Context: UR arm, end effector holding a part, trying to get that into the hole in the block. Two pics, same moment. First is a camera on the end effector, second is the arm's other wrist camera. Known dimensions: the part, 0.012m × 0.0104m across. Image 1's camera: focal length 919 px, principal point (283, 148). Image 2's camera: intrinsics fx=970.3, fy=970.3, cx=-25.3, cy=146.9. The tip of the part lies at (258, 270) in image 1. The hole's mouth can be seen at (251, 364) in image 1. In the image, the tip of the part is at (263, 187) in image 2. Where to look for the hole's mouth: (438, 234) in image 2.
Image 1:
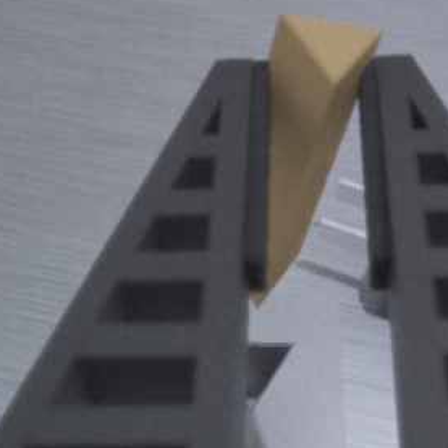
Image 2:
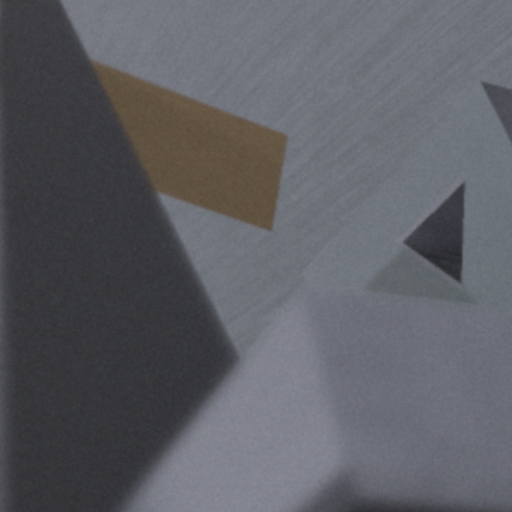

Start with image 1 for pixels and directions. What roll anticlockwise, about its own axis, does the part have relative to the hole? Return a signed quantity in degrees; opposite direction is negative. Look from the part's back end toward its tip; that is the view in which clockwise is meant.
-1
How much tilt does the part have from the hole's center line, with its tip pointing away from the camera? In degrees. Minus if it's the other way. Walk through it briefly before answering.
Tip at (258, 270)
30 mm back along its center line: (305, 125)
If it were straight, that would be at (269, 123)
The difference has a component of 3.0 px further from the camera
At about 6.0 px/mm, that's 3.0 / 6.0 = 0.5 mm
Its back end leans asin(0.5 / 30) = 1° that way, so its tip points nearer to the camera
=> -1
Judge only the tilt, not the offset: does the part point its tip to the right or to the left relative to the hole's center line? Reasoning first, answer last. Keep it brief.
Tip at (258, 270)
30 mm back along its center line: (305, 125)
If it were straight, that would be at (269, 123)
The difference has a component of 36.3 px to the right
At about 8.34 px/mm, that's 36.3 / 8.34 = 4.4 mm
Its back end leans asin(4.4 / 30) = 8° that way, so its tip points to the left
=> Left
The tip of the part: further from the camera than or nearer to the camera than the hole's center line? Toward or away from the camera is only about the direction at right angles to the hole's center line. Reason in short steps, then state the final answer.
Image 1: tip at (258, 270), hole at (251, 364)
Image 2: tip at (263, 187), hole at (438, 234)
Let g be the gap along the axis, d the offset away from image 1's camera, and s the offset to the right in image 1
s ≈ -0.1 mm
In image 1 it looks 13.2 mm out along the axis: 0.49 g + 0.87 d = 13.2
In image 2 it looks 19.8 mm out along the axis: 0.79 g + 0.41 d - 0.45 s = 19.8
Solving: g = 24.2 mm, d = 1.5 mm
=> Further
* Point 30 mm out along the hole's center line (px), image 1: (260, 254)
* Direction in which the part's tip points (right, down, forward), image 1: [-0.21, 0.67, 0.71]
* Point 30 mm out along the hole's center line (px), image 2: (222, 186)
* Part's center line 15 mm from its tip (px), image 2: (158, 149)
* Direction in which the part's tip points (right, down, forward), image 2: [0.90, 0.31, 0.30]
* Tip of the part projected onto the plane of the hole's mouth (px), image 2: (434, 225)
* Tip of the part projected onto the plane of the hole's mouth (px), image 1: (251, 356)
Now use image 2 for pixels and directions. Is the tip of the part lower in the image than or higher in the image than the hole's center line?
Higher
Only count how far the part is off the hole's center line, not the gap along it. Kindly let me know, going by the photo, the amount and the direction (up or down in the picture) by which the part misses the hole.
Up, 1.0 mm
